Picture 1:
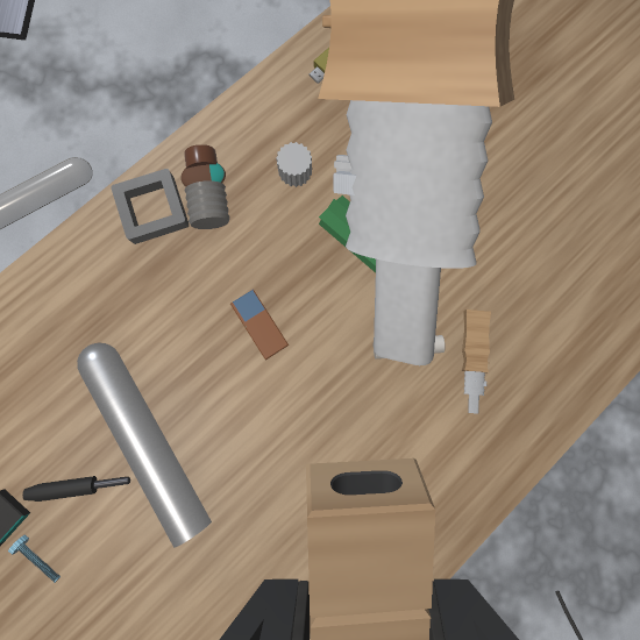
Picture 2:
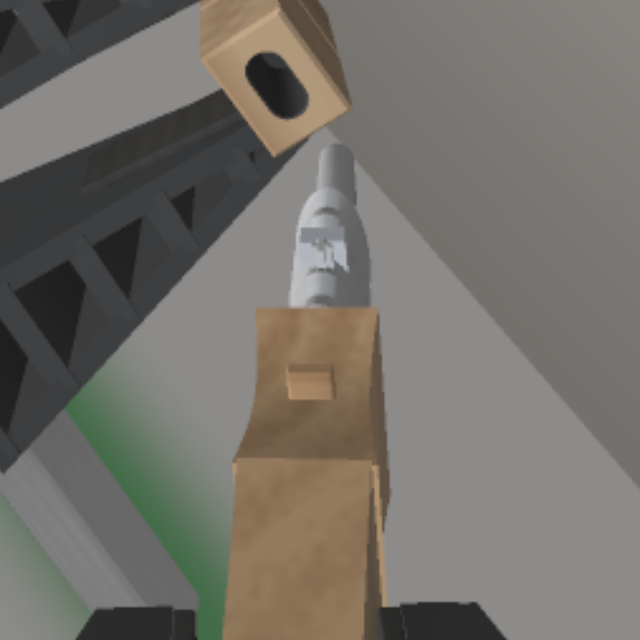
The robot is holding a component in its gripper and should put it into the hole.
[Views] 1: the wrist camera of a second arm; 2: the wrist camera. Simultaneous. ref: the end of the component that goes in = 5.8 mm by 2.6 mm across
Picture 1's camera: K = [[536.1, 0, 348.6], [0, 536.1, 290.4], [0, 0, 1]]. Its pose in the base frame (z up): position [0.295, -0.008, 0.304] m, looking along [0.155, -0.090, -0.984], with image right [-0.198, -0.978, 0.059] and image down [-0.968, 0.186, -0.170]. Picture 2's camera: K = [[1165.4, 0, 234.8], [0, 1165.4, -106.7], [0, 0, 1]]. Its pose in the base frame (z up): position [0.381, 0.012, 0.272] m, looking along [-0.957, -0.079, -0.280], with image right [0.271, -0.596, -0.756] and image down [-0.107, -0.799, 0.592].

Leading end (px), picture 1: (403, 355)
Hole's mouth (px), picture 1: (366, 482)
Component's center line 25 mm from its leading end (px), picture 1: (418, 70)
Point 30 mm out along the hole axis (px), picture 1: (368, 159)
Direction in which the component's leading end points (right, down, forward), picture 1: [-0.01, 0.91, 0.41]
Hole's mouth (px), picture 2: (277, 85)
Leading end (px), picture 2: (338, 174)
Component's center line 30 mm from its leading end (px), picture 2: (318, 507)
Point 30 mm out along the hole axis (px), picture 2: (306, 298)
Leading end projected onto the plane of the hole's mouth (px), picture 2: (323, 104)
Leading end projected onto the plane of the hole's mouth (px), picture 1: (400, 466)
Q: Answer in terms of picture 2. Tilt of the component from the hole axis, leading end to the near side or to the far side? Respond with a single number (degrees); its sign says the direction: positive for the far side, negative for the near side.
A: -4
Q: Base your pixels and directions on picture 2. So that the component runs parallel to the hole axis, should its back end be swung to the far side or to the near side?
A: Near side
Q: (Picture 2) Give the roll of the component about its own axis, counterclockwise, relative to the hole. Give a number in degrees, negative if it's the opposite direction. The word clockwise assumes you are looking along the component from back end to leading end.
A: -29
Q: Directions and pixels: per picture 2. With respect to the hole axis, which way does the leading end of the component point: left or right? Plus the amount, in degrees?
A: Right, 9°
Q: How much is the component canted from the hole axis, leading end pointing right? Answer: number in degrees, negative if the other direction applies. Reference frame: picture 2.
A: +9
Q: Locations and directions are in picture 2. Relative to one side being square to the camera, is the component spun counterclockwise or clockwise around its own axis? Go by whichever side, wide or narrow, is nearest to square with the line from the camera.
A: Counterclockwise
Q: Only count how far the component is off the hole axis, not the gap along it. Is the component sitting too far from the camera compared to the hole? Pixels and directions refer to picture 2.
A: Yes
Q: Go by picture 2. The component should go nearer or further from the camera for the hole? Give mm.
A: Nearer, 2.5 mm.
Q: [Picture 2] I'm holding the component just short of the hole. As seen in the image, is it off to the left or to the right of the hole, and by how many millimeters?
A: To the right, 3.6 mm
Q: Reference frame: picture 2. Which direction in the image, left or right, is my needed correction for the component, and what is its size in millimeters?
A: Left, 3.6 mm
